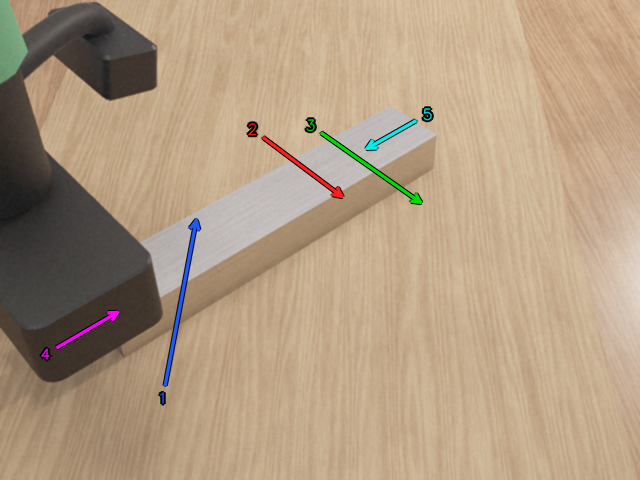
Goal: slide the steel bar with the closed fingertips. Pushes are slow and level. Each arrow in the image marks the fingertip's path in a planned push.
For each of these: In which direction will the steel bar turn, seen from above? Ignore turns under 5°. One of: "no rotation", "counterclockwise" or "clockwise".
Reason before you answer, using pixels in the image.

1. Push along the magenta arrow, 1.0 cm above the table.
Center of mass: (272, 218)
Path: (57, 347) to (117, 312)
The line of the push goes through the center of mass.
That leaves almost no lever to turn it.
Answer: no rotation
